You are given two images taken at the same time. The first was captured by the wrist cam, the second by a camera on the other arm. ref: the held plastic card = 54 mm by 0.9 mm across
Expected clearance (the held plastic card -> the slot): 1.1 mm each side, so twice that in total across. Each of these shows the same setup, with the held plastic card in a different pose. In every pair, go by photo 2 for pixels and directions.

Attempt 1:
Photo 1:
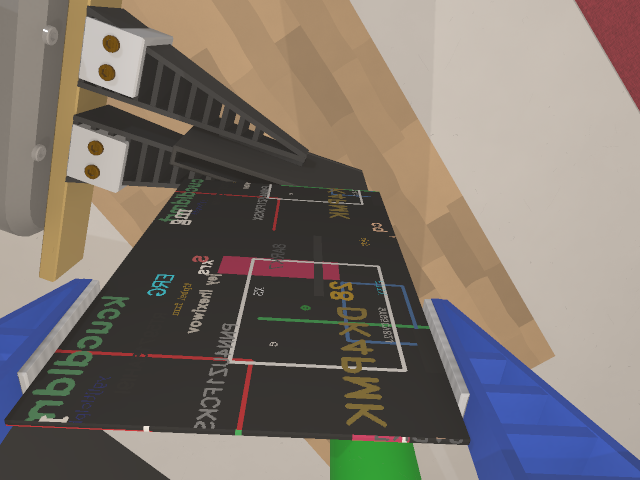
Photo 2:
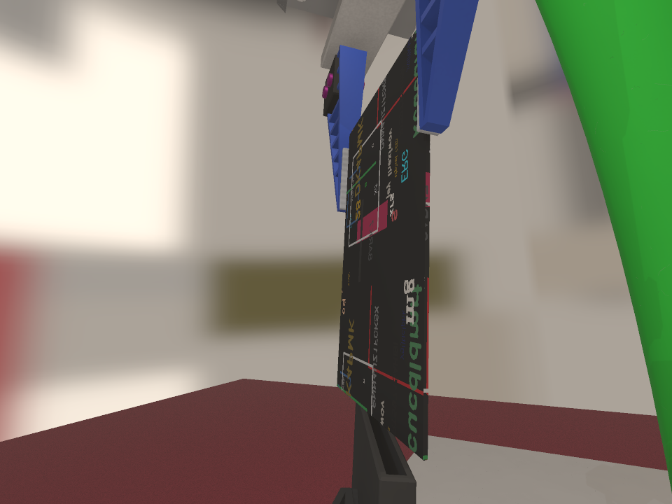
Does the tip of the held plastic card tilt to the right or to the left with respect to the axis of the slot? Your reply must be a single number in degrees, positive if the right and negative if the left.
0
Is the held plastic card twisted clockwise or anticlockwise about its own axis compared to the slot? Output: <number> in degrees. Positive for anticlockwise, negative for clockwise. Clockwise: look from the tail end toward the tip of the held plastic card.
+15
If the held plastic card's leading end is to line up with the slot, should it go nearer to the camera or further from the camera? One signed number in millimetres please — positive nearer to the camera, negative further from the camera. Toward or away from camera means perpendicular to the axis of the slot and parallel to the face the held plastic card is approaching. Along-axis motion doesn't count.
+1.7
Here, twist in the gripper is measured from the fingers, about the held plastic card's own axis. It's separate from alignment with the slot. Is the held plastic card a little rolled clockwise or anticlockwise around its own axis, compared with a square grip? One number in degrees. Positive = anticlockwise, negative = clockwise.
0
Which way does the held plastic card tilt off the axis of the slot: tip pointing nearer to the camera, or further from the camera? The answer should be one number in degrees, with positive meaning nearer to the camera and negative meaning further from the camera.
0
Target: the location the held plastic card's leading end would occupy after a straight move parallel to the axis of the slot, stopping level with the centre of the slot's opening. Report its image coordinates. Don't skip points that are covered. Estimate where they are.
(367, 415)
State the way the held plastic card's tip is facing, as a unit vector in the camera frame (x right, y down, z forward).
[-0.05, 0.98, -0.17]

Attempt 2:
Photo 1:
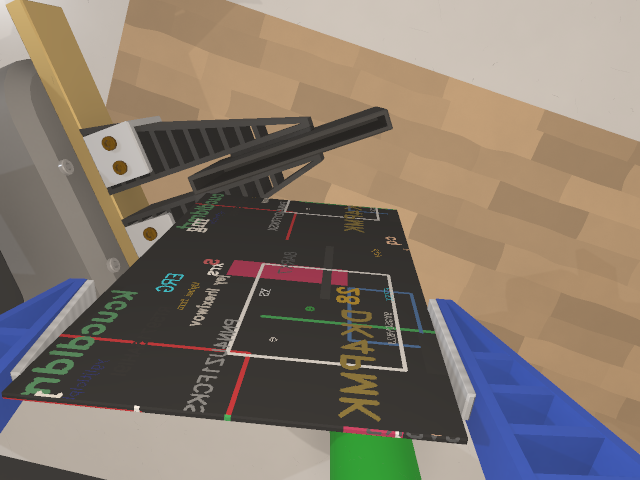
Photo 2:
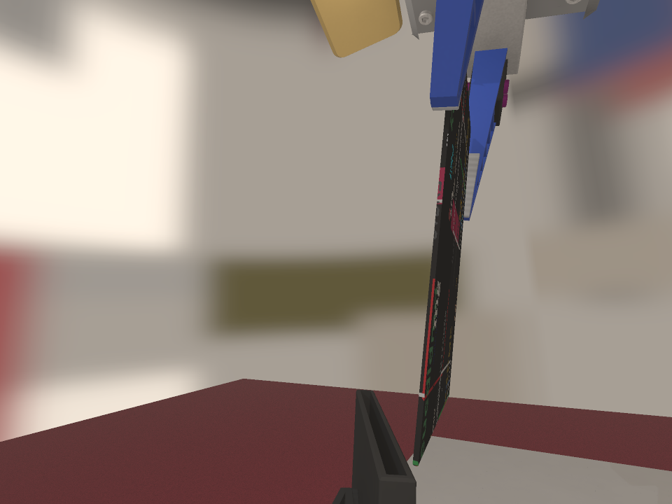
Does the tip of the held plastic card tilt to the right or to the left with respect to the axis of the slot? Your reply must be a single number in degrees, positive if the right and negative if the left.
-4
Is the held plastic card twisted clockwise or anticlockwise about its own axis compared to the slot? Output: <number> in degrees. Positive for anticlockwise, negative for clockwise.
-23
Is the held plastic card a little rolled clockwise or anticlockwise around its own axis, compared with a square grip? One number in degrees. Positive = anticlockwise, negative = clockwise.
0
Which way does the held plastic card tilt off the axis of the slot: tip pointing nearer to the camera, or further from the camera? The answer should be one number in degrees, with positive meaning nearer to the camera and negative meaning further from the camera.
-2
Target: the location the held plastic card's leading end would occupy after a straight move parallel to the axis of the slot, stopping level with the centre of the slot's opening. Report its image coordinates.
(436, 423)
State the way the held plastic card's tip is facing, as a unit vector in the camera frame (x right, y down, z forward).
[-0.13, 0.98, -0.13]
